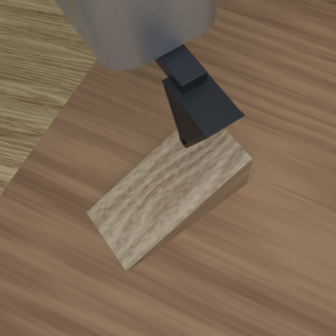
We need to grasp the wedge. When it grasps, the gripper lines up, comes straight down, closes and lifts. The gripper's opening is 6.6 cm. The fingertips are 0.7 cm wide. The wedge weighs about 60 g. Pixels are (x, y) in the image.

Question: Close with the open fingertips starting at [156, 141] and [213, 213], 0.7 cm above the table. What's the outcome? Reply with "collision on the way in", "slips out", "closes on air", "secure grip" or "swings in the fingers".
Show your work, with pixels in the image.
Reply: Way in: clear.
The fingers overlap it by 2.1 cm from their tips.
Width at the pads: 4.8 cm
Once gripped, the pads press on it head-on.
Weight: about 60 g
Center of mass: [184, 179], 0.2 cm horizontally from the middle of where it's gripped
The pads can hold that.
Answer: secure grip
